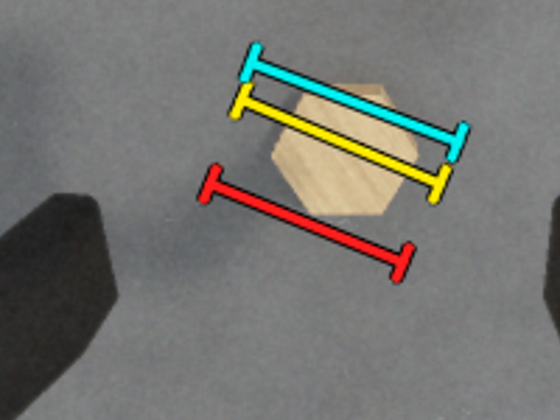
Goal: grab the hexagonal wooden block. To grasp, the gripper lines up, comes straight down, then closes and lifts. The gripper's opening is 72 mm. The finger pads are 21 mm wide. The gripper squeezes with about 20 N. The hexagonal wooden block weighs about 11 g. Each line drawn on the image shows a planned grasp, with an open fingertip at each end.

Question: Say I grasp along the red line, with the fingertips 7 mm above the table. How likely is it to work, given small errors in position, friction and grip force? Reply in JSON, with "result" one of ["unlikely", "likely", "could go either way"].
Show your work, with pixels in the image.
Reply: Open fingertips: (210, 183) and (402, 262)
Way in: clear.
The fingers overlap it by 5 mm from their tips.
They meet a corner or a slope.
That's too steep for friction to hold.
Answer: {"result": "unlikely"}
